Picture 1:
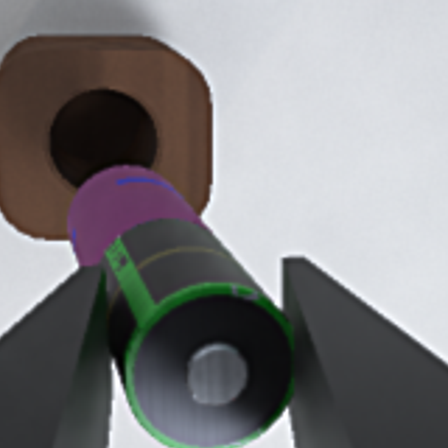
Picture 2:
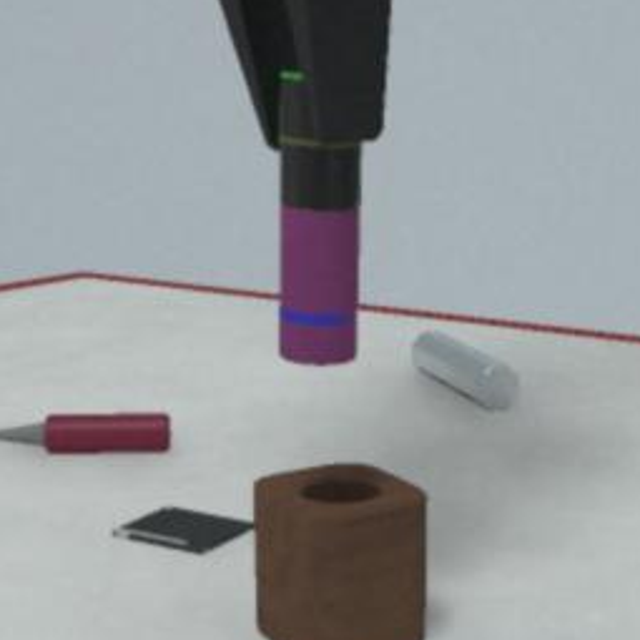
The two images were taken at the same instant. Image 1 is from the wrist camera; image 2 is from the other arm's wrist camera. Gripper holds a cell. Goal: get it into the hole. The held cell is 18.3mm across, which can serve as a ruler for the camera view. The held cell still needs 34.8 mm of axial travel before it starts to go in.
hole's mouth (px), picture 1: (104, 143)
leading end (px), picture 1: (126, 223)
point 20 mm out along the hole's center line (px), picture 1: (110, 163)
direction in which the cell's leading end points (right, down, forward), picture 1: [-0.28, -0.26, 0.93]
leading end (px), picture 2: (318, 356)
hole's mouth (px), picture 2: (341, 489)
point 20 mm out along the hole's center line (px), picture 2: (340, 411)
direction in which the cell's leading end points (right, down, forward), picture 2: [-0.06, 0.95, 0.31]
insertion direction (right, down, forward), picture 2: [-0.03, 0.97, 0.26]
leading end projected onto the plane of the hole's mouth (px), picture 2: (319, 495)
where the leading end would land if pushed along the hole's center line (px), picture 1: (112, 179)

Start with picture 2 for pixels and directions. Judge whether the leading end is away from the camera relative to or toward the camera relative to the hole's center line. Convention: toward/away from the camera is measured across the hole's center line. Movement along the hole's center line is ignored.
toward

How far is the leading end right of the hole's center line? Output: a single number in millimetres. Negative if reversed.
-5.3

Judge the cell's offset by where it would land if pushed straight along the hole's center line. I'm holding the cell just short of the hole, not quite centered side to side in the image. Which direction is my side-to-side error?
Leftward.

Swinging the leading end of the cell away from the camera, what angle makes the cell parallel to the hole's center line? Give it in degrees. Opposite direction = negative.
-3
